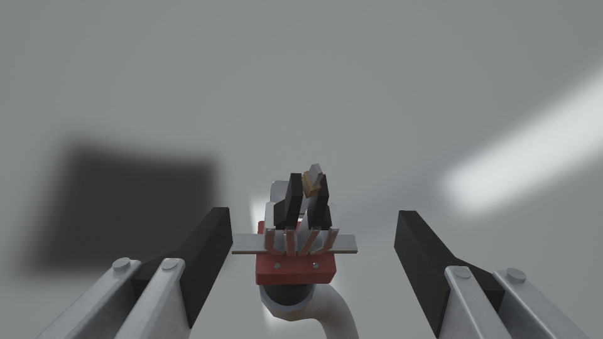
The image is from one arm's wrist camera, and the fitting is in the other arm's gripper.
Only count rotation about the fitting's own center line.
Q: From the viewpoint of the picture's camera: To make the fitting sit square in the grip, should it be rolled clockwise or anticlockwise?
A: Clockwise
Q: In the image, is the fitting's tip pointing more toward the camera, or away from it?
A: Toward
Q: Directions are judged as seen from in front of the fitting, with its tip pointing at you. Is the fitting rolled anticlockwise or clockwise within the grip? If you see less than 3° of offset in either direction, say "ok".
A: Anticlockwise
